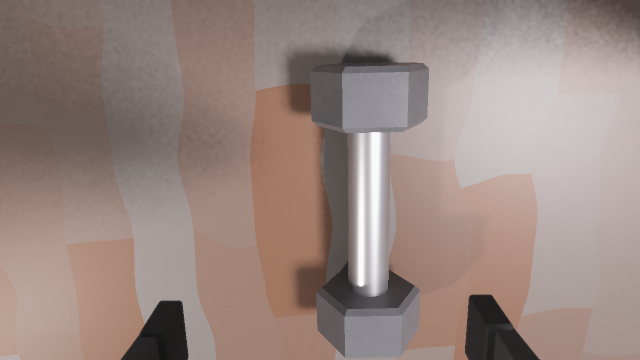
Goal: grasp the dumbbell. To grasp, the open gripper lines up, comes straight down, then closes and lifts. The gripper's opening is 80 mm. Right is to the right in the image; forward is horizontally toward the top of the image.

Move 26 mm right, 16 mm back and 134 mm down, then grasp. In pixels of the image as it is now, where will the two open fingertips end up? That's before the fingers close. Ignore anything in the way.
(297, 216) and (437, 213)

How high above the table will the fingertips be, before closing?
34 mm

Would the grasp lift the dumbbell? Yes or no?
No
